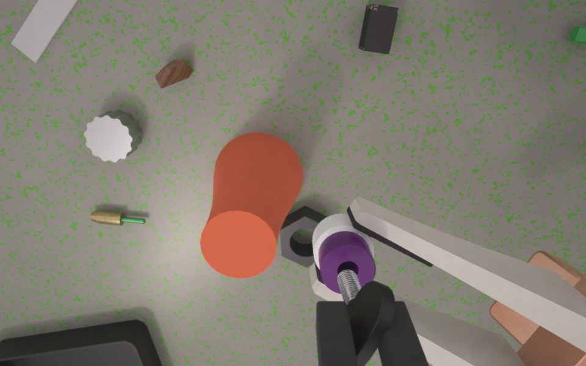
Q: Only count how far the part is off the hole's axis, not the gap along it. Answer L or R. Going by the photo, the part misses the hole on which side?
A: L
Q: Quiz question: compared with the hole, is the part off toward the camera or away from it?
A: Toward it
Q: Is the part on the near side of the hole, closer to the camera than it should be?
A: Yes
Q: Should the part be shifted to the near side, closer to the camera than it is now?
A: No
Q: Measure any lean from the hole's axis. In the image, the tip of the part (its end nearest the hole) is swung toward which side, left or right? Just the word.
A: left
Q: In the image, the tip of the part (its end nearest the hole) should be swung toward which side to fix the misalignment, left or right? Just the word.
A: right
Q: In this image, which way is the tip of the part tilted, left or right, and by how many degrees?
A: Left, 4 degrees
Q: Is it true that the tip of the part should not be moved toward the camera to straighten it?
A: Yes
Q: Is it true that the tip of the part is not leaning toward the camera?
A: No
